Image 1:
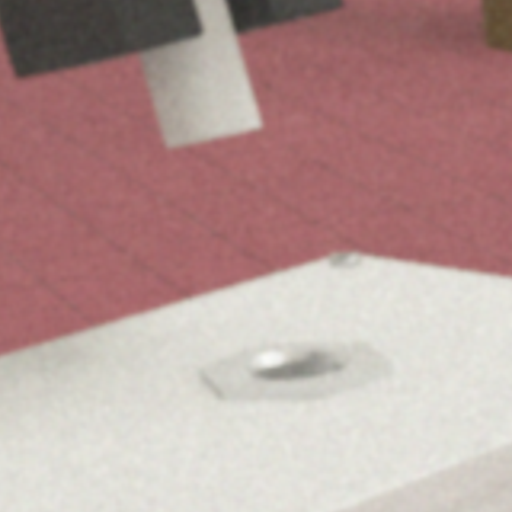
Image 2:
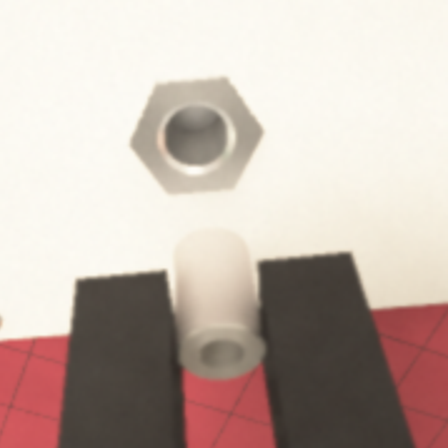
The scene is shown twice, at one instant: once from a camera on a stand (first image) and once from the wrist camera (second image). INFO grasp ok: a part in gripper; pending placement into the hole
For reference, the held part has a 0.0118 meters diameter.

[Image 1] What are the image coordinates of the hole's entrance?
[295, 364]

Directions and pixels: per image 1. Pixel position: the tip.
[214, 137]

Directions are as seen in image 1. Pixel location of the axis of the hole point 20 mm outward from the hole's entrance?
[276, 211]

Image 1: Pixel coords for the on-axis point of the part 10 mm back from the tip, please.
[190, 58]

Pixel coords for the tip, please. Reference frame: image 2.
[211, 255]

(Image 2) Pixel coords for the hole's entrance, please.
[196, 138]

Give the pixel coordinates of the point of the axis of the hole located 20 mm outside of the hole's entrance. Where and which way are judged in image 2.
[201, 181]

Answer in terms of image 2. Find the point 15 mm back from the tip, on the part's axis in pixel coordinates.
[218, 330]

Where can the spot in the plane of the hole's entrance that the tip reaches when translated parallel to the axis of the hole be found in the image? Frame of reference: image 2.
[202, 182]

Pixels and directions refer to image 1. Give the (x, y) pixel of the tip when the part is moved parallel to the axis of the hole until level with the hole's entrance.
[243, 356]

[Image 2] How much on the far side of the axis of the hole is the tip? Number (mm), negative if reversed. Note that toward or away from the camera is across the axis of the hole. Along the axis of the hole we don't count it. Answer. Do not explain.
9.0

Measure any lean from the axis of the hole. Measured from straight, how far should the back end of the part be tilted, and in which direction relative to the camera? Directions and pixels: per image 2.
14°, toward the camera

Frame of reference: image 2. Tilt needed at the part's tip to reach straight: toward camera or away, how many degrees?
Away, 14°

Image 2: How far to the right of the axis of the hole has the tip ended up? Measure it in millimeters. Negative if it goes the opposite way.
0.2

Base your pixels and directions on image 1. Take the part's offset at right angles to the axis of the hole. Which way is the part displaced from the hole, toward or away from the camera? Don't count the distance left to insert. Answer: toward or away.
away

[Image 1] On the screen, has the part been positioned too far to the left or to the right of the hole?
It has been positioned too far to the left.

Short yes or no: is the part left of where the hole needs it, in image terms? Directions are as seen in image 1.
Yes

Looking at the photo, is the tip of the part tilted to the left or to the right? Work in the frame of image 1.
To the right.
